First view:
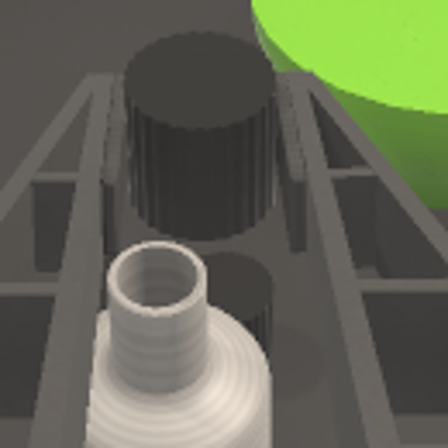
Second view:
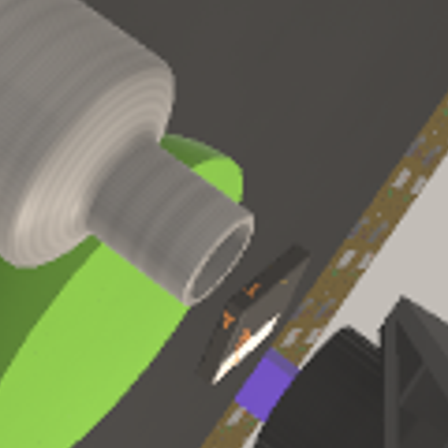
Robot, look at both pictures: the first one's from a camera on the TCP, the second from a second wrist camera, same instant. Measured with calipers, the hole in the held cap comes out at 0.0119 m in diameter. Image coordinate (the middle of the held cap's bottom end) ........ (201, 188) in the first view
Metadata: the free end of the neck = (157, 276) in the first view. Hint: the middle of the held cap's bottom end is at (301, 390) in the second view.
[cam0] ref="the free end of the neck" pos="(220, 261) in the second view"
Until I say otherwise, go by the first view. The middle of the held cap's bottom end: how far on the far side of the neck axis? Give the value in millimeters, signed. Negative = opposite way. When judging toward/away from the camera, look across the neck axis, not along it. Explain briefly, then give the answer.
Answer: The first view: leading end at (201, 188), neck at (157, 276)
The second view: leading end at (301, 390), neck at (220, 261)
Let g be the gap along the axis, d the offset away from the first view's camera, and s the offset to the right in the first view
s ≈ 5.1 mm
In the first view it looks 8.7 mm out along the axis: 0.69 g + 0.72 d - 0.02 s = 8.7
In the second view it looks 13.7 mm out along the axis: 0.97 g + 0.24 d + 0.07 s = 13.7
Solving: g = 14.1 mm, d = -1.3 mm
=> -1.3
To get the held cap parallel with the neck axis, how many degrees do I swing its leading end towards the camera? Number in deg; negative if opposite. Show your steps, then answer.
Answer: If it were straight, the held cap would be seen about 47° from end-on
It's seen about 47° from end-on
Its tail end leans 47 - 47 = 0°
=> 0
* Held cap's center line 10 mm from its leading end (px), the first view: (200, 115)
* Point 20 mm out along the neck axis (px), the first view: (151, 138)
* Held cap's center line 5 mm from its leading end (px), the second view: (343, 422)
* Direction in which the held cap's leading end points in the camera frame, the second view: [-0.79, -0.56, 0.25]
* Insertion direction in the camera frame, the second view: [-0.79, -0.56, 0.25]
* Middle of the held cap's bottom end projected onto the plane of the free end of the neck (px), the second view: (189, 304)
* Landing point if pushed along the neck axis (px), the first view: (203, 284)
